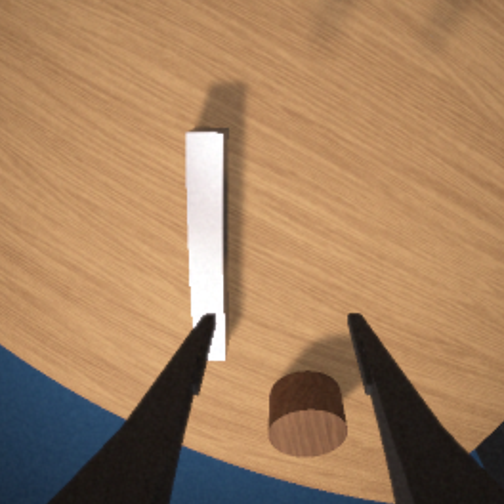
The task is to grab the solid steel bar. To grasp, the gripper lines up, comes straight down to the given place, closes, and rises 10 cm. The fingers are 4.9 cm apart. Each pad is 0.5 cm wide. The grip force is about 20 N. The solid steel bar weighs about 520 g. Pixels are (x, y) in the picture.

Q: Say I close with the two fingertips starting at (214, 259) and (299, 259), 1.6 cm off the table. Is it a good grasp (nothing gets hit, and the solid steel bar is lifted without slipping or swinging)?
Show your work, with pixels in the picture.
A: Way in: a finger hits the solid steel bar at (210, 268).
Answer: No.
